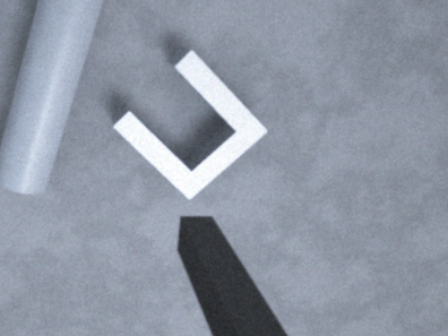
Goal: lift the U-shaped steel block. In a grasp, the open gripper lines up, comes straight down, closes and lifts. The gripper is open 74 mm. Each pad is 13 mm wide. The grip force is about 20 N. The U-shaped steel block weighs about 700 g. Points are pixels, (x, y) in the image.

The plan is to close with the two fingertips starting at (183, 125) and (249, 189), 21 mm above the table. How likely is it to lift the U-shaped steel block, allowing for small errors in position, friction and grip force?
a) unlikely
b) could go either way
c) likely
b
